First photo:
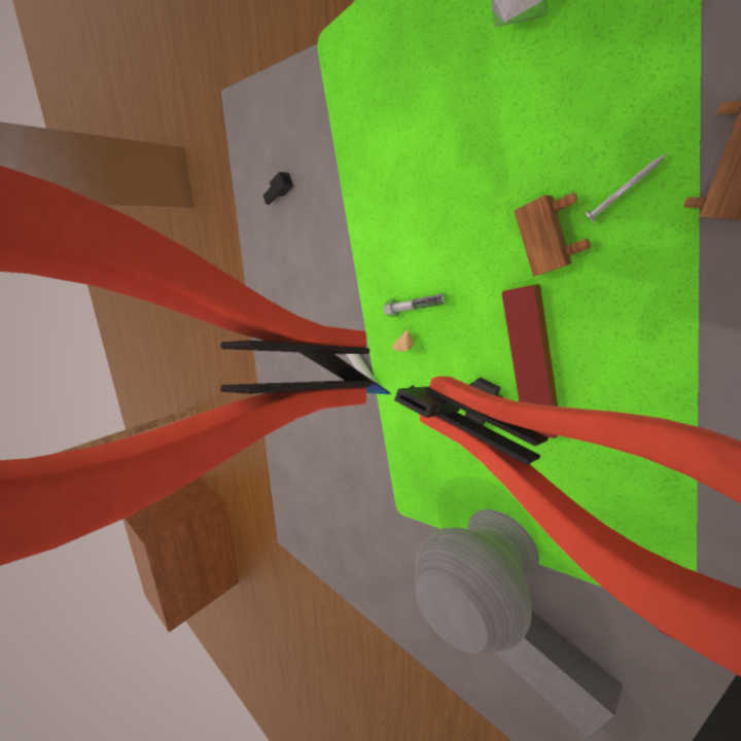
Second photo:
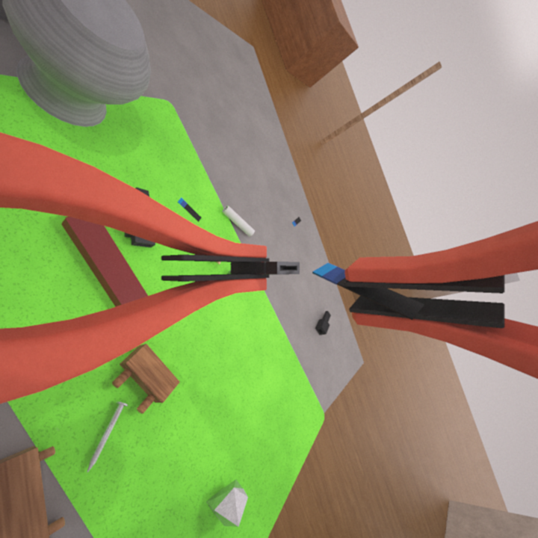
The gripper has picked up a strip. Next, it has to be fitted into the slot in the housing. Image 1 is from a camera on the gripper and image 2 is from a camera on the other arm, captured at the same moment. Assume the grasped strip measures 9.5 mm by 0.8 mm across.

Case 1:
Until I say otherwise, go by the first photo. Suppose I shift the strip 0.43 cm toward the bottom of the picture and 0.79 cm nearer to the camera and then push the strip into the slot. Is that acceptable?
Not yet. Tilt the strip's tail end 19 degrees toward the bottom of the picture and 11 degrees further from the camera, pivoting on its tip. Turn it 21 degrees clockwise, as seen from its tail end. Then make that move, and push it straight in.
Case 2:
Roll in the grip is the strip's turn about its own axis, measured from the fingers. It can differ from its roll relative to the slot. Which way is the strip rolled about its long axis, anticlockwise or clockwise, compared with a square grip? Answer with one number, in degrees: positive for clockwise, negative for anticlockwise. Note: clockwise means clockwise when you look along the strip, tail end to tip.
+1
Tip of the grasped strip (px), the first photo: (377, 392)
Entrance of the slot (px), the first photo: (412, 402)
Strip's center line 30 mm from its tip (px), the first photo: (322, 357)
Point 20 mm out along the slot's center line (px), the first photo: (374, 408)
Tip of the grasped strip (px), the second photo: (320, 267)
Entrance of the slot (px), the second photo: (289, 268)
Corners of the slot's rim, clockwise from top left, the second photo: (280, 266), (297, 266), (297, 269), (280, 269)
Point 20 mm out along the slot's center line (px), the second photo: (341, 268)
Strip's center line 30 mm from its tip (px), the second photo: (403, 305)
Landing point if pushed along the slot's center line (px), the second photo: (303, 267)
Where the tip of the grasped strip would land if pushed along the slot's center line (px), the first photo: (390, 391)
